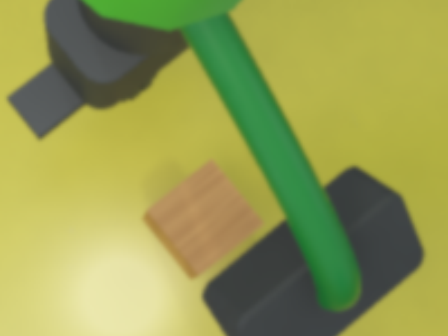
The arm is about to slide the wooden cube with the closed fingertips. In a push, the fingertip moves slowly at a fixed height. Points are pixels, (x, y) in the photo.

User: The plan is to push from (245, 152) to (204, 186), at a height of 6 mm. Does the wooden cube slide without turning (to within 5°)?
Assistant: No
